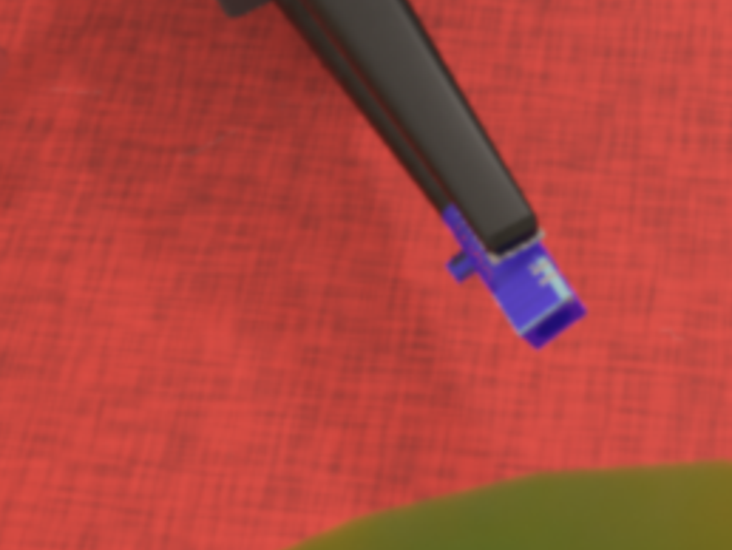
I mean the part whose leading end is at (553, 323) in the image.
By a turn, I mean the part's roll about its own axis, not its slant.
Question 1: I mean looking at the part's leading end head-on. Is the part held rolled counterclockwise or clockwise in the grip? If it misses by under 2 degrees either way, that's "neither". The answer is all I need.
counterclockwise

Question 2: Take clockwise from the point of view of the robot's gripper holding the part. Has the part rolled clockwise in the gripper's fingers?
yes
